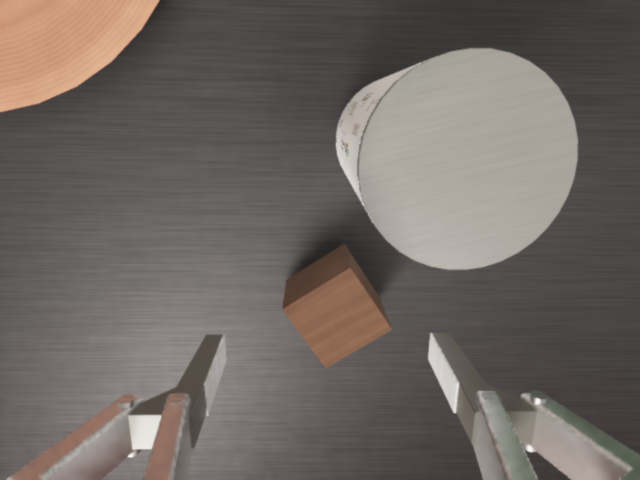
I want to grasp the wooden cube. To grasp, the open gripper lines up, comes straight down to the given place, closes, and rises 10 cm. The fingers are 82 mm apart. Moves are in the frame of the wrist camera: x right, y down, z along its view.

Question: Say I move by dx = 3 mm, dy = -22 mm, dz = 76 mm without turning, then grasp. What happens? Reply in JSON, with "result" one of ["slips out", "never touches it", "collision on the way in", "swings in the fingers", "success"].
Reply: {"result": "slips out"}

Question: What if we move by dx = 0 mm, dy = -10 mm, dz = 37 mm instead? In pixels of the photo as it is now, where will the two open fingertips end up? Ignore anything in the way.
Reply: [241, 308] and [410, 307]

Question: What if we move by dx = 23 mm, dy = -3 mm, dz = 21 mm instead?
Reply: [287, 329] and [469, 328]
